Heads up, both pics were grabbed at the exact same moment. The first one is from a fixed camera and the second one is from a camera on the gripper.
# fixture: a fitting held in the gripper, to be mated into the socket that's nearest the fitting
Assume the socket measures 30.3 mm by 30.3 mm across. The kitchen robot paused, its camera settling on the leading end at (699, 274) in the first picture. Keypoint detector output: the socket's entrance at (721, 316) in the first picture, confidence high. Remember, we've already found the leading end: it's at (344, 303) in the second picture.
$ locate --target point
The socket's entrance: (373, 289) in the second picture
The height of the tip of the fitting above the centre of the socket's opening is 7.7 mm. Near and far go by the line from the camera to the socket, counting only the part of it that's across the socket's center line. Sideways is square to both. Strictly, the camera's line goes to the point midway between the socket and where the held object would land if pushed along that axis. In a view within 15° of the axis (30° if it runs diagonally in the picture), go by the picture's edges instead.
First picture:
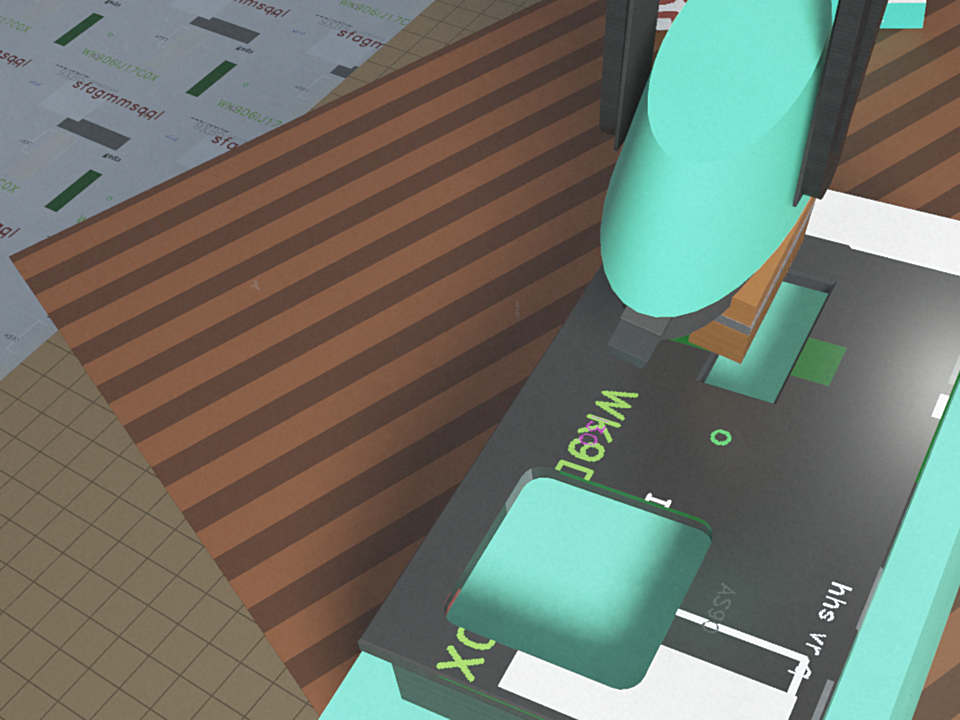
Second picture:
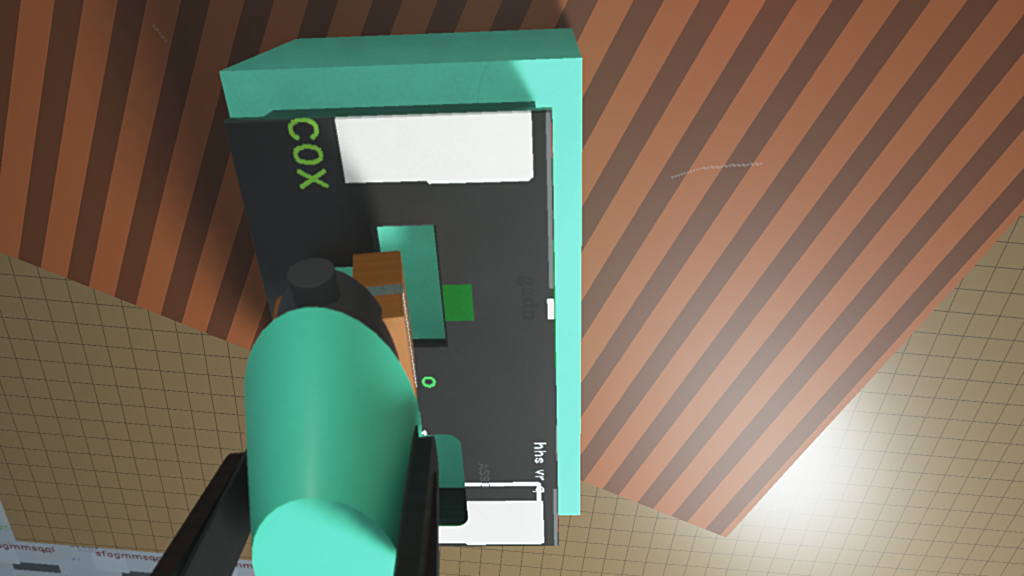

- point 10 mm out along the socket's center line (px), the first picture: (721, 275)
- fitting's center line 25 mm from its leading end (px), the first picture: (714, 195)
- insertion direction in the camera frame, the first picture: [0.11, 0.68, 0.73]
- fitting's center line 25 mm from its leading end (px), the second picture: (340, 390)
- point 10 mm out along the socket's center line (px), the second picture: (363, 311)
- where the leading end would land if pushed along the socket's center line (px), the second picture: (353, 286)
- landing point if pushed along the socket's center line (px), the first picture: (699, 306)

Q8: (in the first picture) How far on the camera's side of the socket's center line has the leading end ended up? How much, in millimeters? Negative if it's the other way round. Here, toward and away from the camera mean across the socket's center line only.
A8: -2.5

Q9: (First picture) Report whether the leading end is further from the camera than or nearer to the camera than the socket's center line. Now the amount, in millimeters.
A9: 2.5 mm further

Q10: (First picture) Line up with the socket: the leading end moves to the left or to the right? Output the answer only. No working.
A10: right

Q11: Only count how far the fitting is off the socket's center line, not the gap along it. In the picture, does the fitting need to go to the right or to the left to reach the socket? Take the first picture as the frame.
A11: It needs to go to the right.

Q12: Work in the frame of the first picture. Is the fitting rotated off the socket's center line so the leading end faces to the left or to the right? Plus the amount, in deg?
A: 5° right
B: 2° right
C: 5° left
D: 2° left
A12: C

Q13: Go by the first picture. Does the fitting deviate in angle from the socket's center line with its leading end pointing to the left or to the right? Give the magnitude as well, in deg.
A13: 5° left

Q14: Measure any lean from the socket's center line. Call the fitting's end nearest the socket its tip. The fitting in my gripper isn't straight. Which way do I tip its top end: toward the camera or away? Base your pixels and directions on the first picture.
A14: Away from the camera.

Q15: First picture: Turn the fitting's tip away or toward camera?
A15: toward

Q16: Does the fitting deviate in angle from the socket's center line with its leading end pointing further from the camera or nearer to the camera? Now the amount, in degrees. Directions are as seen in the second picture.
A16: 6° nearer

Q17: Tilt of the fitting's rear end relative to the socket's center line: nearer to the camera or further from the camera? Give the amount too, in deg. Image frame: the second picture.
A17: 6° further
